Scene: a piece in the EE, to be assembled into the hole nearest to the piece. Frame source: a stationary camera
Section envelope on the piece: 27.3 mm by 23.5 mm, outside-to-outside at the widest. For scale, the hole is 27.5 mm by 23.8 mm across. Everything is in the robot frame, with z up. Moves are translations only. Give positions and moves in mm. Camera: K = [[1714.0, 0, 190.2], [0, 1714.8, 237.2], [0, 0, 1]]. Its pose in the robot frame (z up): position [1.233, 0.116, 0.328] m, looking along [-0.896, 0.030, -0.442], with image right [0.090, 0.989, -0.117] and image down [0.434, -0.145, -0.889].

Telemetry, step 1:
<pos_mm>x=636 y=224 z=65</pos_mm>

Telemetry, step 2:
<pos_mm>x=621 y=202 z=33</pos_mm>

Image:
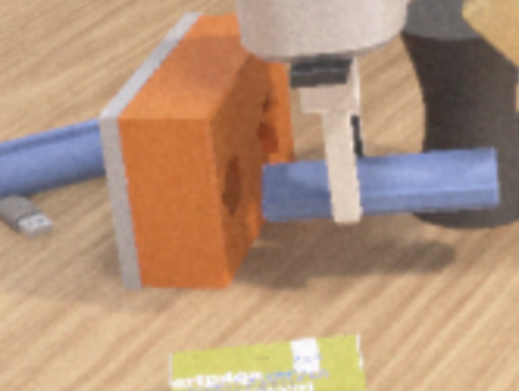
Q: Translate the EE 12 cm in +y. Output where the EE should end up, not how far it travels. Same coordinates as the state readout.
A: x=621 y=322 z=33
